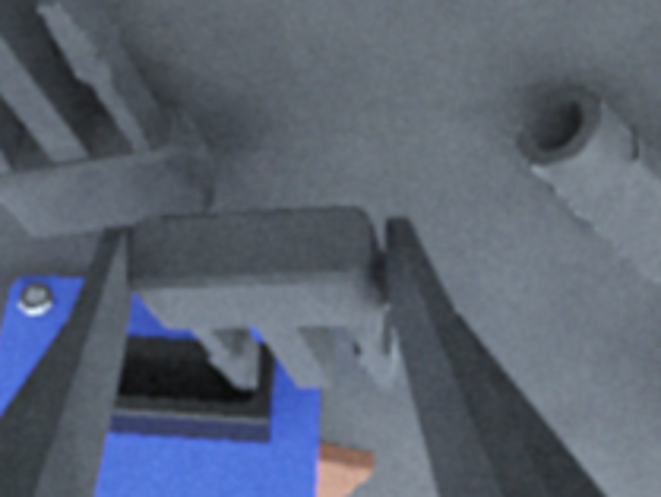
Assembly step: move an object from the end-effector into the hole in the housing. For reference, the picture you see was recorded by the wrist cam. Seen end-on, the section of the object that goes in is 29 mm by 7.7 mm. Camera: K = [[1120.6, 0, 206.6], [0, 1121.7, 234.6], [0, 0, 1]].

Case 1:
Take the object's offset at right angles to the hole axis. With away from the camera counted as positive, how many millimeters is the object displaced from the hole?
-2 mm
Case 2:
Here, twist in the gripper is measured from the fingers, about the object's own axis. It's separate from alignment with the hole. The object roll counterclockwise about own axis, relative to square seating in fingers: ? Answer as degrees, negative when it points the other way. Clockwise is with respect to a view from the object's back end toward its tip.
-6
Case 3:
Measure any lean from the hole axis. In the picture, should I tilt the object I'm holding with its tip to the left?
Yes
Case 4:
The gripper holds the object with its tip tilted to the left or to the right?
The tip is tilted to the right.
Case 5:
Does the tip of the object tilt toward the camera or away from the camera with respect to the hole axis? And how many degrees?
Away, 6 deg
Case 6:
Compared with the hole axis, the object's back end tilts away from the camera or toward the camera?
Toward
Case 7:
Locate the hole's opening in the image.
[166, 374]
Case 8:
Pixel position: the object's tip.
[317, 365]
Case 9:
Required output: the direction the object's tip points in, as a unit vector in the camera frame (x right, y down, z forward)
[0.30, 0.43, 0.85]
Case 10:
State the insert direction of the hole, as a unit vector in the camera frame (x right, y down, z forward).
[0.05, 0.55, 0.83]
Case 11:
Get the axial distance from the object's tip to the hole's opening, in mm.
5 mm
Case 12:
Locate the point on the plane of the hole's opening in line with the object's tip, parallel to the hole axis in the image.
[316, 378]
